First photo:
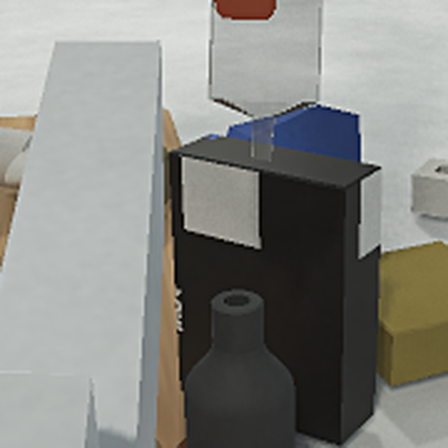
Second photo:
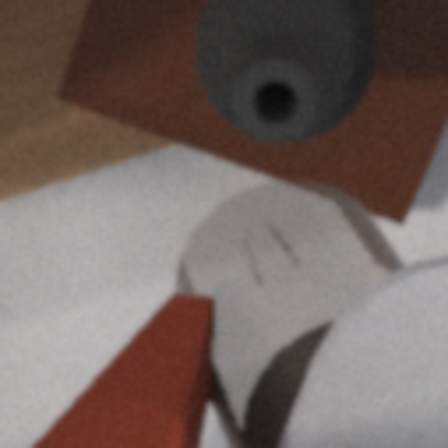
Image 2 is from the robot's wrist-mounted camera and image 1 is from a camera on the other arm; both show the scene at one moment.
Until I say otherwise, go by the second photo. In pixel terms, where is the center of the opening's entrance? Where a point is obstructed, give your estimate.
(275, 102)

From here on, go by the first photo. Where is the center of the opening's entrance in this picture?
(237, 300)

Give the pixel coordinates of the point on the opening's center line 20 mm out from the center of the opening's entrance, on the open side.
(234, 204)

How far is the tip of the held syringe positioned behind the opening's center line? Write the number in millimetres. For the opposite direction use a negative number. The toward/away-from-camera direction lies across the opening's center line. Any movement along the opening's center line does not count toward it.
-0.8

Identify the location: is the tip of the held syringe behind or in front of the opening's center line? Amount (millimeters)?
0.8 mm in front

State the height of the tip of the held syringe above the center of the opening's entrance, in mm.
28.5

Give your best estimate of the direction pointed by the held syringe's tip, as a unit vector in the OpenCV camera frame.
[-0.03, 1.00, 0.04]

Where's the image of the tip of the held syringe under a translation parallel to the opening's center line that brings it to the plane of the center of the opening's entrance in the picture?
(263, 301)

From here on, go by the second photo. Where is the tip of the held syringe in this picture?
(260, 238)

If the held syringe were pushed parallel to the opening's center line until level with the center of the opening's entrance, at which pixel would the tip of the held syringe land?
(277, 146)

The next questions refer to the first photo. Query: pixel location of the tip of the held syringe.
(261, 161)

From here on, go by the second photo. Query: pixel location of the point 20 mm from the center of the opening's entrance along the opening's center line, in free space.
(264, 160)

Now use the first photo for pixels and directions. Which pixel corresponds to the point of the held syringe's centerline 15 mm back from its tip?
(264, 78)

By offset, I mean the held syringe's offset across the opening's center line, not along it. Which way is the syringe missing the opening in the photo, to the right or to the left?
It's missing it to the right.

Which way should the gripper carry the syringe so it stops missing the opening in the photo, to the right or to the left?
It should carry it to the left.

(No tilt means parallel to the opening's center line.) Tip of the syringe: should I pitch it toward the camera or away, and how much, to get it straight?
Away, 15°

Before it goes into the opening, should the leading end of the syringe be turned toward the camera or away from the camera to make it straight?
away

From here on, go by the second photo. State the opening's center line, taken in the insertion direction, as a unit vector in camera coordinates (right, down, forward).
[0.01, -0.39, 0.92]

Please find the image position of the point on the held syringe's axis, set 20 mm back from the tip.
(305, 323)

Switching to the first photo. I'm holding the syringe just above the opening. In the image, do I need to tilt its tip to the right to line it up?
Yes

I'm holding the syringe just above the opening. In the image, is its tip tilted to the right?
No
